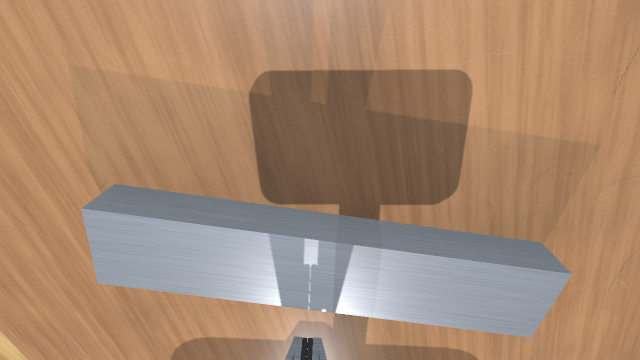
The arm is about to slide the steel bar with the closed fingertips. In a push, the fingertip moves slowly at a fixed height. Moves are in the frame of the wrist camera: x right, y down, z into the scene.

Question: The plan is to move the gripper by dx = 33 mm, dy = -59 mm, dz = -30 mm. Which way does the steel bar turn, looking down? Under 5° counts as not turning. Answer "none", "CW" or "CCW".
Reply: CCW
